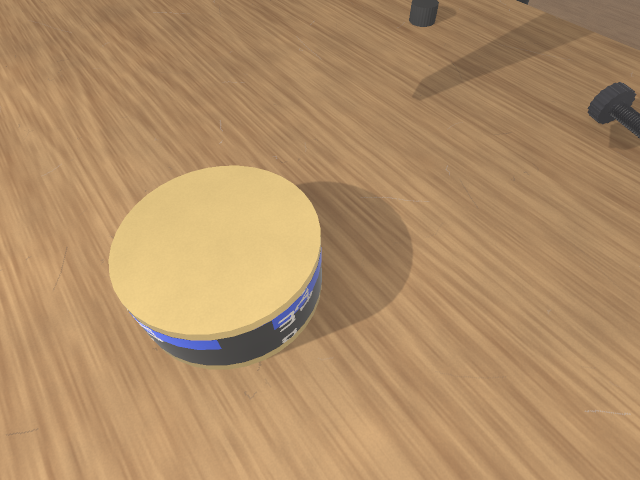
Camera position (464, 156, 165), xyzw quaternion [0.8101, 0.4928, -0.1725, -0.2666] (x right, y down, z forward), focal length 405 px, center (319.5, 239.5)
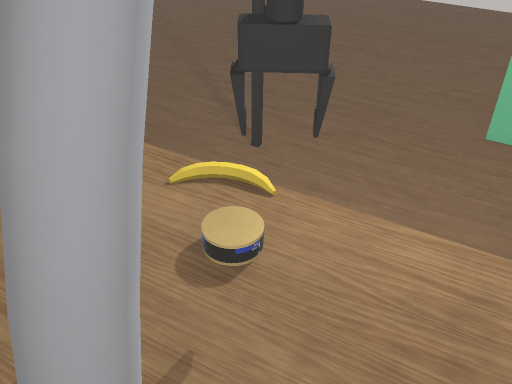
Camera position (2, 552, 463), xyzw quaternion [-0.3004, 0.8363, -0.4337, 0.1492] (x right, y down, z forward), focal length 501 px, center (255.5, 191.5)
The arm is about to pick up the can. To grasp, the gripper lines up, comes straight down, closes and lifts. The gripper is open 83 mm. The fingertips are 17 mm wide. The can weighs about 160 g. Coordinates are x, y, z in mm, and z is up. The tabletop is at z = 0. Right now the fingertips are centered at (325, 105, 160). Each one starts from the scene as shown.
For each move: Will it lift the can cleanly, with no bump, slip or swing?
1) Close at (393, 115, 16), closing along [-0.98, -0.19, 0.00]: No
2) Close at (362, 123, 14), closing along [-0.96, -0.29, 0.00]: No
